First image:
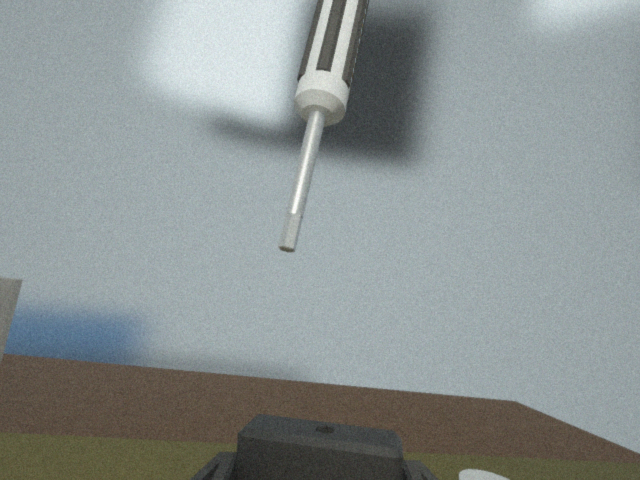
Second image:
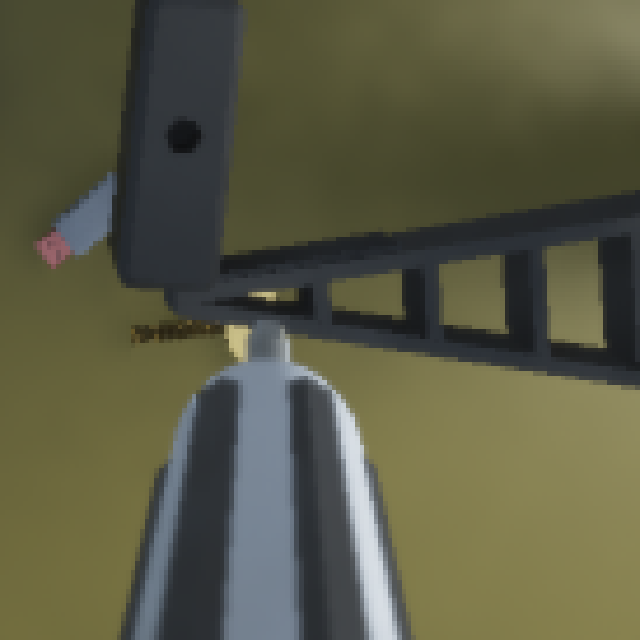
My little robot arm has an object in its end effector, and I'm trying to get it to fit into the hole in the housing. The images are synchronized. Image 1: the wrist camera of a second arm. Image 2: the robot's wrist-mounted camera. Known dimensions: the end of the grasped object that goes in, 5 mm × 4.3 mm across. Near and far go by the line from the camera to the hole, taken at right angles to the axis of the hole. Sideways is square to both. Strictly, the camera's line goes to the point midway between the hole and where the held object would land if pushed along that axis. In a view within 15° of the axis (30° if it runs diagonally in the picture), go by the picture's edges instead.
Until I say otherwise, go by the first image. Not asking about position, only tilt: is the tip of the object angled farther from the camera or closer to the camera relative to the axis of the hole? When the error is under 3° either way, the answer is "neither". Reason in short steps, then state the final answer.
Tip at (286, 250)
50 mm back along its center line: (320, 101)
If it were straight, that would be at (297, 81)
The difference has a component of 15.4 px farther from the camera
At about 1.88 px/mm, that's 15.4 / 1.88 = 8.2 mm
Its rear end leans asin(8.2 / 50) = 9° that way, so its tip points closer to the camera
Answer: closer
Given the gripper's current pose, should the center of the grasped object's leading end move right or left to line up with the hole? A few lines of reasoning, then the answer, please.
Tip at (286, 250), hole at (325, 429)
Gap along the axis ≈ 45.9 mm
Pushed straight in, it lands at (273, 430)
Its miss has a component of 51.0 px left
Scale that way ≈ 3.92 px/mm
Offset = 51.0 / 3.92 = 13.0 mm
Answer: right
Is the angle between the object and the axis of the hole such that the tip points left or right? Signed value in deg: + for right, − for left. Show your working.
Tip at (286, 250)
50 mm back along its center line: (320, 101)
If it were straight, that would be at (297, 81)
The difference has a component of 23.4 px right
At about 3.29 px/mm, that's 23.4 / 3.29 = 7.1 mm
Its rear end leans asin(7.1 / 50) = 8° that way, so its tip points left
Answer: -8
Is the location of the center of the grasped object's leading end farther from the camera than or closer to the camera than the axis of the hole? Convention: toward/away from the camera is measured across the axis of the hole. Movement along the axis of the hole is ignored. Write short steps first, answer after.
The first image: tip at (286, 250), hole at (325, 429)
The second image: tip at (267, 340), hole at (183, 136)
Let g be the gap along the axis, d the offset away from the first image's camera, and s the offset to the right in the first image
s ≈ -13.0 mm
In the first image it looks 42.3 mm out along the axis: 0.95 g + 0.32 d + 0.02 s = 42.3
In the second image it looks -3.1 mm across the axis (right is positive): -0.91 d + 0.41 s = -3.1
Solving: g = 45.6 mm, d = -2.5 mm
Answer: closer
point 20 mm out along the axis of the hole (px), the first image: (328, 349)
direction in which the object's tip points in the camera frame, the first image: [-0.19, 0.93, -0.31]
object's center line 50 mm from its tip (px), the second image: (266, 470)
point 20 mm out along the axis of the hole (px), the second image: (203, 171)
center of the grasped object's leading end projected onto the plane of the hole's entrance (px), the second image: (209, 227)
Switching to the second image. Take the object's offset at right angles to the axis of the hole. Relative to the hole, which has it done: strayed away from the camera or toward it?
away
